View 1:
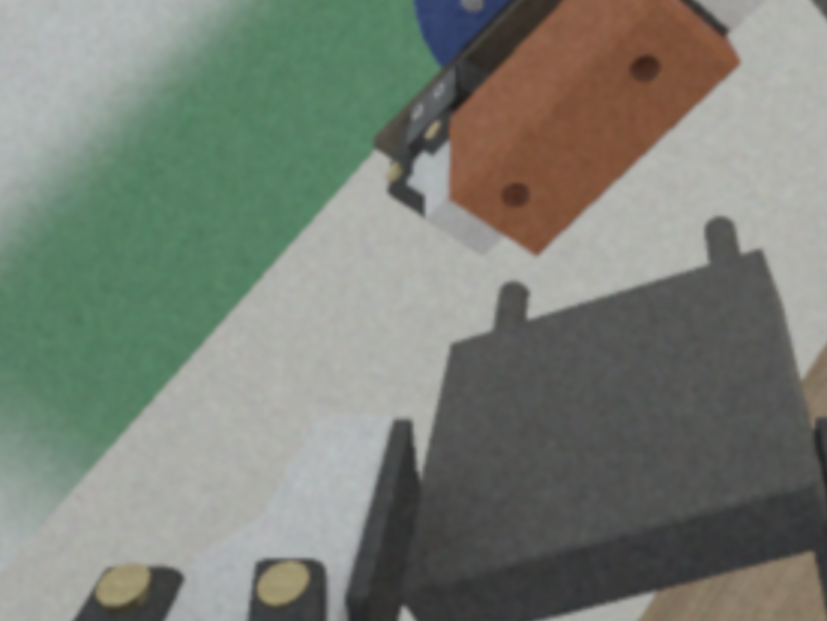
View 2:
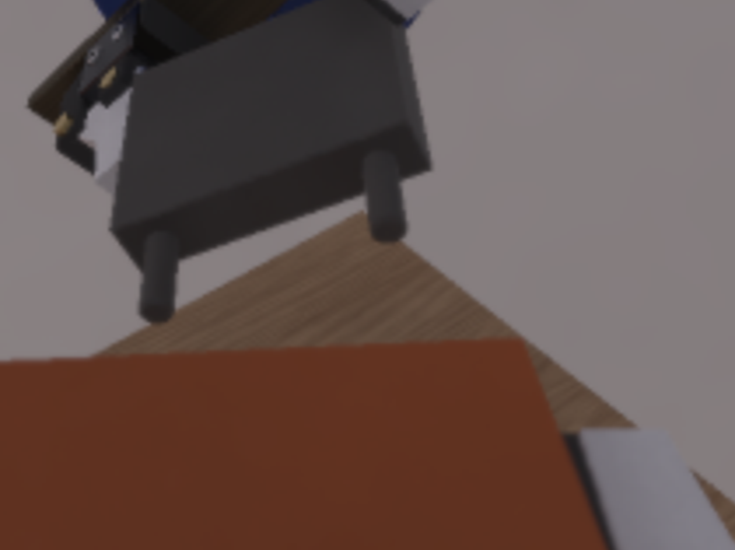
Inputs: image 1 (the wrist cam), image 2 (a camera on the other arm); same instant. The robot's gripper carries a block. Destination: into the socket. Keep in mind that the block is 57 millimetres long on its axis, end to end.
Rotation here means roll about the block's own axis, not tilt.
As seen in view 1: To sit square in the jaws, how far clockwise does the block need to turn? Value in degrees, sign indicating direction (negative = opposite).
20.8
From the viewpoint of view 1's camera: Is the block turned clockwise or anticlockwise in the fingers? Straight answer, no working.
Anticlockwise
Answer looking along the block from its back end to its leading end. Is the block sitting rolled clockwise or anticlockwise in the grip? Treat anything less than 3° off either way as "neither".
Anticlockwise
